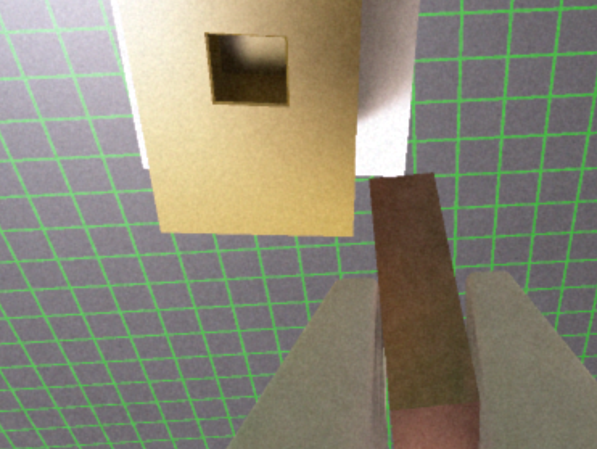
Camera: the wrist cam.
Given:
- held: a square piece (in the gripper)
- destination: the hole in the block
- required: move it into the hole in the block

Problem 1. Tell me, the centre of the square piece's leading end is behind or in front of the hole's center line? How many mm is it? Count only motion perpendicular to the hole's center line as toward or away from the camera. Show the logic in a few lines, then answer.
Leading end at (403, 201), hole at (248, 71)
Gap along the axis ≈ 6.3 mm
Pushed straight in, it lands at (400, 171)
Its miss has a component of 90.2 px away from the viewer
Scale that way ≈ 6.95 px/mm
Offset = 90.2 / 6.95 = 13.0 mm
Answer: 13.0 mm behind
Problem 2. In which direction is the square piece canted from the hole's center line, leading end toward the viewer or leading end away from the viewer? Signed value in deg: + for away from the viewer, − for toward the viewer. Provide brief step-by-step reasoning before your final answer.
Leading end at (403, 201)
30 mm back along its center line: (431, 395)
If it were straight, that would be at (419, 397)
The difference has a component of 2.4 px toward the viewer
At about 6.63 px/mm, that's 2.4 / 6.63 = 0.4 mm
Its tail end leans asin(0.4 / 30) = 1° that way, so its leading end points away from the viewer
Answer: 1
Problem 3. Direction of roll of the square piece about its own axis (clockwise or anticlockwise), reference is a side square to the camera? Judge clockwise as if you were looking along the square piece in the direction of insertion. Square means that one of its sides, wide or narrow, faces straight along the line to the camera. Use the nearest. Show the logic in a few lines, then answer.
Across its leading end, its midline runs from (371, 204) to (434, 198)
Square to the camera, that would run from (371, 205) to (434, 196)
So it's rolled about 3° clockwise
Answer: Clockwise
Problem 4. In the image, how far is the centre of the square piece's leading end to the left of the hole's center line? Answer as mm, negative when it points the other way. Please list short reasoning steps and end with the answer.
Leading end at (403, 201), hole at (248, 71)
Gap along the axis ≈ 6.3 mm
Pushed straight in, it lands at (400, 171)
Its miss has a component of 155.5 px to the right
Scale that way ≈ 8.17 px/mm
Offset = 155.5 / 8.17 = 19.0 mm
Answer: -19.0
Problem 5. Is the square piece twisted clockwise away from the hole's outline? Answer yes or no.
No
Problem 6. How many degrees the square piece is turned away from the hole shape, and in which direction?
7° counterclockwise
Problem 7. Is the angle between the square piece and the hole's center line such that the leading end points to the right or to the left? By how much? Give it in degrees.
2 deg left
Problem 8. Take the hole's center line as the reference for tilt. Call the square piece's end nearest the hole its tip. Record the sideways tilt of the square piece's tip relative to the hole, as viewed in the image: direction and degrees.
Left, 2°
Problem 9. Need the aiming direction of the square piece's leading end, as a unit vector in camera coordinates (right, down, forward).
[-0.10, -0.66, 0.74]
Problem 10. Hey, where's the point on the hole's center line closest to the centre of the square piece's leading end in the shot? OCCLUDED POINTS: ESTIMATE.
(242, 99)
